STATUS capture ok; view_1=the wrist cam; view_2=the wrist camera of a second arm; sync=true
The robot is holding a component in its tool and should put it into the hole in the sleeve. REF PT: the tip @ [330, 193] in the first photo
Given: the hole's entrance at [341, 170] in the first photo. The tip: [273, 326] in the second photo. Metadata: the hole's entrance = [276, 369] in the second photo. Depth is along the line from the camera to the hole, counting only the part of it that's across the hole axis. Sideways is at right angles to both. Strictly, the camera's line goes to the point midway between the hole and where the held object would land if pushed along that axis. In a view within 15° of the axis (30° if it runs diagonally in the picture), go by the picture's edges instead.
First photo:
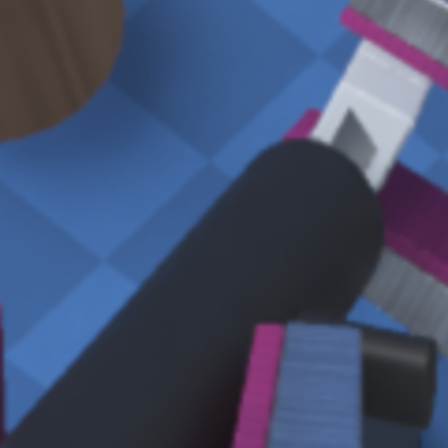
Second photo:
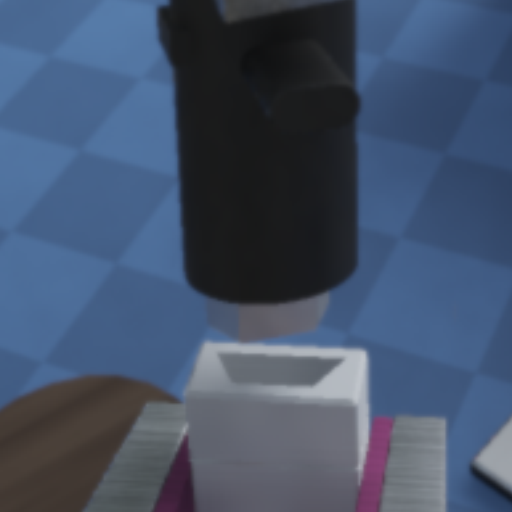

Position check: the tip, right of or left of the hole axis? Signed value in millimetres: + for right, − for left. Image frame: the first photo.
0.0

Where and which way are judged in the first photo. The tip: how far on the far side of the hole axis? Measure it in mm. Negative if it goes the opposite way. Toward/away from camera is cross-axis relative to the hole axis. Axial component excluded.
0.0

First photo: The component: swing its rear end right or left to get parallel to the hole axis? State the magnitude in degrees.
Right, 6 degrees

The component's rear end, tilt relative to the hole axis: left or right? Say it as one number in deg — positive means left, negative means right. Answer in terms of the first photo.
6

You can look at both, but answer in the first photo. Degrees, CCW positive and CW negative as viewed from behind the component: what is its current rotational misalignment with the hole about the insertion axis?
24°

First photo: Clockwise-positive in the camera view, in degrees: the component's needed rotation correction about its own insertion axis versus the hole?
24°
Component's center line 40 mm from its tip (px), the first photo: [152, 430]
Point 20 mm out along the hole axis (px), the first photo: [288, 281]
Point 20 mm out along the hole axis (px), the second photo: [264, 175]
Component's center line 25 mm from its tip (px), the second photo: [265, 58]
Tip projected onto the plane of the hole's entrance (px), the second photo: [276, 369]
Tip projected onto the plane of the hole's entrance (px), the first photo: [341, 170]
